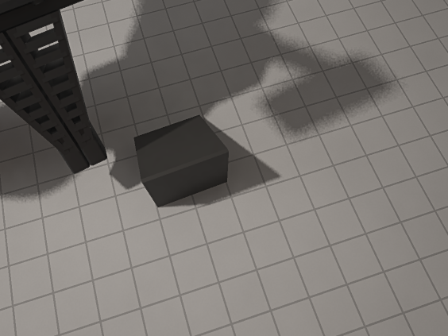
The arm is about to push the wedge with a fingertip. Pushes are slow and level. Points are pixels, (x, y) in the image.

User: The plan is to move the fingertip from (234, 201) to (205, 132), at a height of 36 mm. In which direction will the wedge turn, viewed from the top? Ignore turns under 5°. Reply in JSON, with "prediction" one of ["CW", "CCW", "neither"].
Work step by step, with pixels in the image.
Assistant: In the image, it goes mostly up.
The center of mass is at (180, 160). Projected to the push's height, it's at (176, 144).
The push's line passes right of the center of mass.
Pushing up, right of the center of mass, turns it counterclockwise.
Answer: {"prediction": "CCW"}
